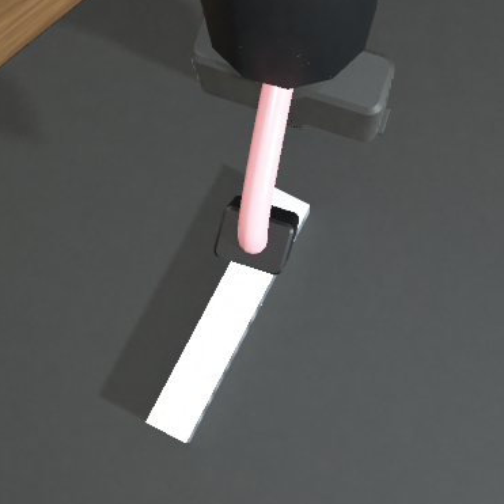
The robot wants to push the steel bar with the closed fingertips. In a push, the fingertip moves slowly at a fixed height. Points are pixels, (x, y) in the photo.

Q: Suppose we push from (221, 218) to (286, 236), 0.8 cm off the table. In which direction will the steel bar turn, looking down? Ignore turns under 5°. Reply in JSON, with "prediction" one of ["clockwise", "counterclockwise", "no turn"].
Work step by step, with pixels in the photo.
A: In the photo, it goes mostly right.
The center of mass is at (230, 313).
The push's line passes above the center of mass.
Pushing right, above the center of mass, turns it clockwise.
Answer: {"prediction": "clockwise"}
